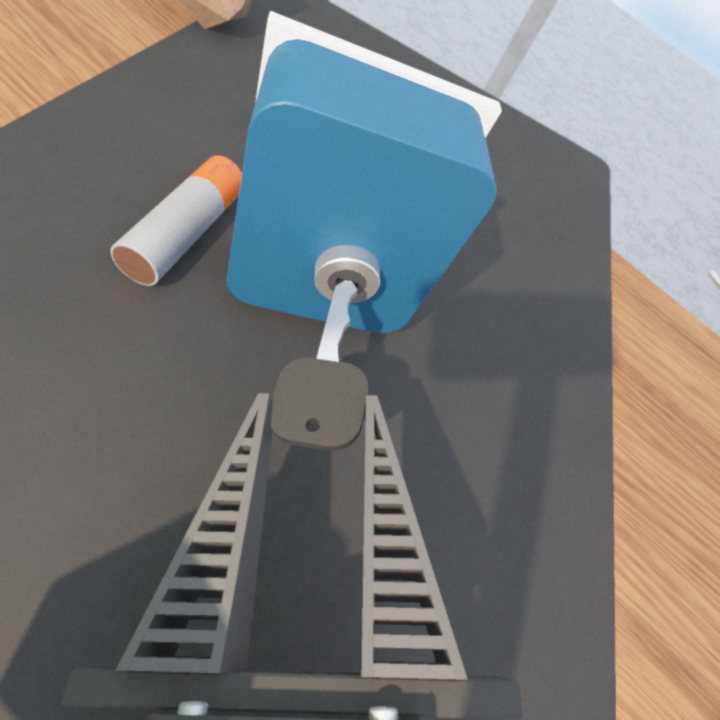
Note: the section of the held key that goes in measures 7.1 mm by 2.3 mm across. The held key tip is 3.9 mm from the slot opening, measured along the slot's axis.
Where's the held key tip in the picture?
(348, 283)

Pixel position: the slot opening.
(347, 283)

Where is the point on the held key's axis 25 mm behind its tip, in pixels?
(332, 347)

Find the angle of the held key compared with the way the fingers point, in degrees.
8.9

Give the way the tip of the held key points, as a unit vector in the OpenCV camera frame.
[0.17, -0.85, 0.50]

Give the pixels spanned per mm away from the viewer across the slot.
2.0

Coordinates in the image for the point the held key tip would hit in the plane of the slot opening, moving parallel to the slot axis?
(348, 274)

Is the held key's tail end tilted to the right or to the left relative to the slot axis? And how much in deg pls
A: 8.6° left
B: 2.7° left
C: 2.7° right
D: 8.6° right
A

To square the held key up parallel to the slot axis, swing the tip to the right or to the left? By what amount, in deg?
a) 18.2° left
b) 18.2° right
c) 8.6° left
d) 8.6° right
c

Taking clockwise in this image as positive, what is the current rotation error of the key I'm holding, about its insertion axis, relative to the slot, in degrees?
-19.5°

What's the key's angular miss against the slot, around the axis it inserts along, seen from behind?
19.5 degrees counterclockwise

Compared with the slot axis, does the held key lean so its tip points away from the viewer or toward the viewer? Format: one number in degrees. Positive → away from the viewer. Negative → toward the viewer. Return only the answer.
-2.2

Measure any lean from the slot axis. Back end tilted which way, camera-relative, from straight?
Away from the camera.

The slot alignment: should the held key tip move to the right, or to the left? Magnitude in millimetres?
0.4 mm left

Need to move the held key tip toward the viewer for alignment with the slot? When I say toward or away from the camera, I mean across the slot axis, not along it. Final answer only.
no

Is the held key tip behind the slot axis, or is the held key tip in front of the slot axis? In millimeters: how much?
4.3 mm in front
